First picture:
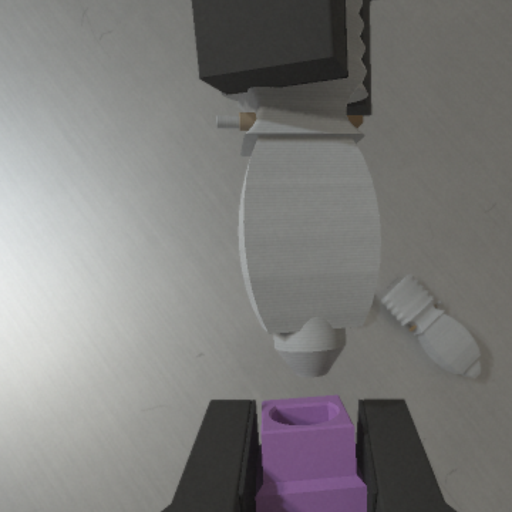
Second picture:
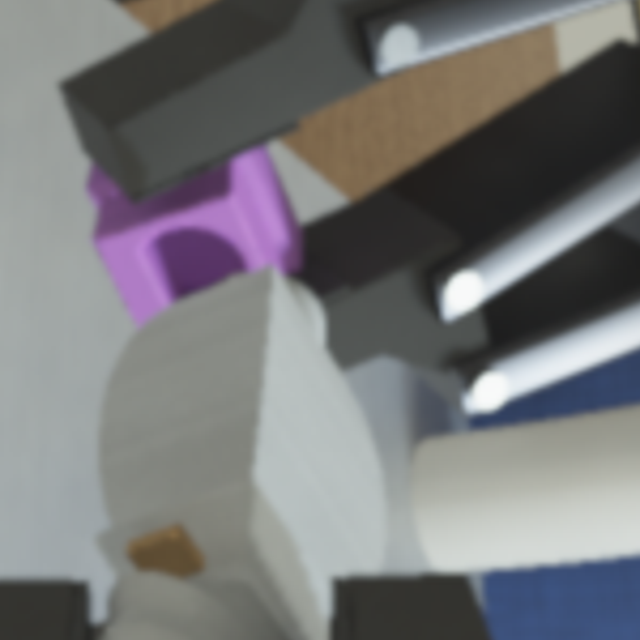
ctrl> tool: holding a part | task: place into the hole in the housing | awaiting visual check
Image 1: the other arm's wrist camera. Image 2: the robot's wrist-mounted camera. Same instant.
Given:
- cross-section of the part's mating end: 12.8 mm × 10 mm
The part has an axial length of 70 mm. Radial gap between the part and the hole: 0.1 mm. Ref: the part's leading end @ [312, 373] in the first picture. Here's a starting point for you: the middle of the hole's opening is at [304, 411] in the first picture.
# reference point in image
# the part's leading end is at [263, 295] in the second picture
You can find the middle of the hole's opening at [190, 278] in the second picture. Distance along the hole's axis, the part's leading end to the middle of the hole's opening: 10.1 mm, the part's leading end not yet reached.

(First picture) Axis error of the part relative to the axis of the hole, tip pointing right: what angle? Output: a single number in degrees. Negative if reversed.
0

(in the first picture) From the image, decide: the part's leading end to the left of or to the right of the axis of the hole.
Right

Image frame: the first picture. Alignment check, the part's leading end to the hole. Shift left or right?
Left

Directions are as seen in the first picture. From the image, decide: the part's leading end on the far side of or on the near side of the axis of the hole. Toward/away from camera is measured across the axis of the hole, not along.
Near side

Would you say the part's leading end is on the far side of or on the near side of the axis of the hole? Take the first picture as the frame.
Near side

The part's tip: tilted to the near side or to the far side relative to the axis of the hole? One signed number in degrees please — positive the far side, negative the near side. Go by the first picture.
-3
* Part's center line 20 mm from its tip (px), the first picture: [305, 261]
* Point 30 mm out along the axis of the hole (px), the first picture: [296, 260]
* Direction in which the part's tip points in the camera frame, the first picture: [0.05, 1.00, -0.02]
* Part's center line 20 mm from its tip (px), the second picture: [250, 421]
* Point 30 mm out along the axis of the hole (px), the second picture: [173, 454]
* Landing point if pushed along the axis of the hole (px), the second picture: [263, 245]
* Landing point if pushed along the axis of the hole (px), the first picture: [314, 429]
